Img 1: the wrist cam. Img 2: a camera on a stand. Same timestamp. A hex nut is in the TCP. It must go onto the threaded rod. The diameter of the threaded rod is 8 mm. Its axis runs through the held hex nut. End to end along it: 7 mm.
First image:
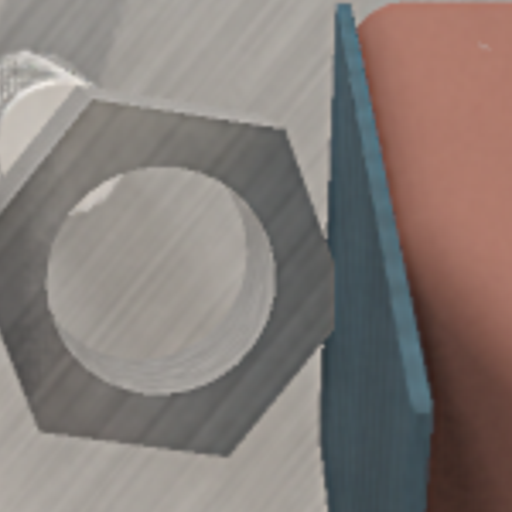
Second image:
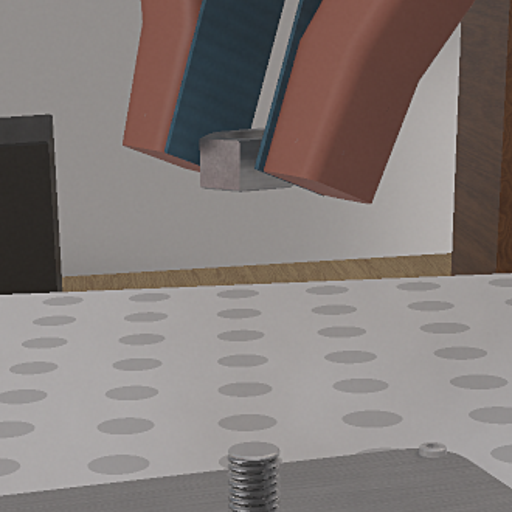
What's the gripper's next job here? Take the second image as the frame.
It's lined up and straight, so push it straight on.
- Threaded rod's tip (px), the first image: [60, 147]
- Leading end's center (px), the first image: [140, 254]
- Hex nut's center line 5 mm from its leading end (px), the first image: [155, 273]
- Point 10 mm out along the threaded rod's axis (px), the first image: [76, 168]
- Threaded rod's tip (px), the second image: [253, 449]
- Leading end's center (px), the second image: [251, 184]
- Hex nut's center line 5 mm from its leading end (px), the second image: [251, 147]
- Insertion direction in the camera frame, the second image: [0.07, 0.93, 0.36]
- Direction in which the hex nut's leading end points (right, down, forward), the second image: [0.07, 0.93, 0.36]
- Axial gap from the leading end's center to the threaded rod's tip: 38.8 mm
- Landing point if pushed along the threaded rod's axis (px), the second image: [254, 448]
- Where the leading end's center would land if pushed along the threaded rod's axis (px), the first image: [60, 151]
